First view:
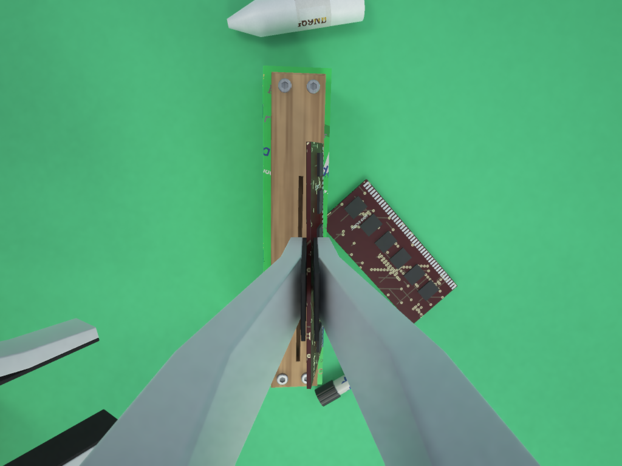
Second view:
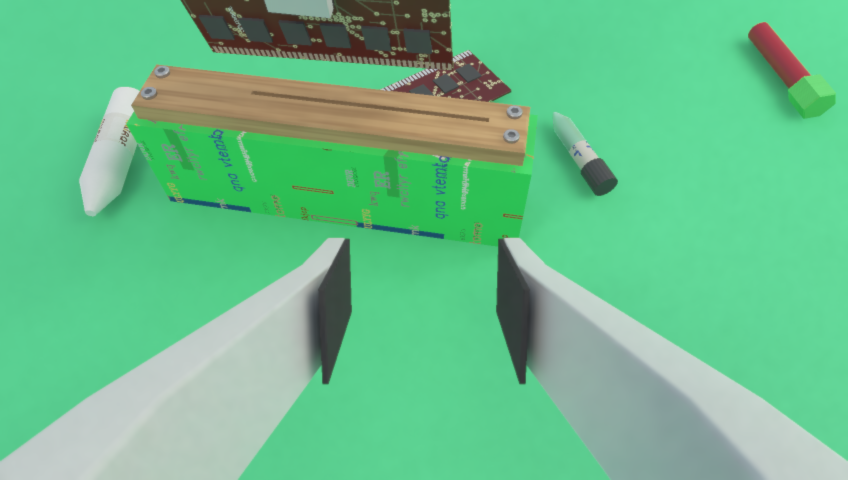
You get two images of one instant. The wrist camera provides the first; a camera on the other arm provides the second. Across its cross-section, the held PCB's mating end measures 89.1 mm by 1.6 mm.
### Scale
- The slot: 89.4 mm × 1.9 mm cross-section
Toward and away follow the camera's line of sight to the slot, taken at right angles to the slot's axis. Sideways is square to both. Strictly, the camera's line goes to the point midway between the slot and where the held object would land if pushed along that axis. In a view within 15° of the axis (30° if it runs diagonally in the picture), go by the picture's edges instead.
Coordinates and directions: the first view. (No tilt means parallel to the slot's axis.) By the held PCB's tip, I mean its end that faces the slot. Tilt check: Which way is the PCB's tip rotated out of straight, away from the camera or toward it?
The tip is rotated 7° away from the camera.

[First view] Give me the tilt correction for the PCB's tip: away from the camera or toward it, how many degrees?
Toward the camera, 7°

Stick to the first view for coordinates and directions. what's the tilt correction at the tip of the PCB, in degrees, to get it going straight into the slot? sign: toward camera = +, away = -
+7°

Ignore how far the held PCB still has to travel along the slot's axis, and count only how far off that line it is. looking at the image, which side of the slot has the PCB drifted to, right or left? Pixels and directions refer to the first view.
right

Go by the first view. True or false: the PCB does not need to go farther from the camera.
False

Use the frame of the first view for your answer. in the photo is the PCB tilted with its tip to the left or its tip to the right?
right

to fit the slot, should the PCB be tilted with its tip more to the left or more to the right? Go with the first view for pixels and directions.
left
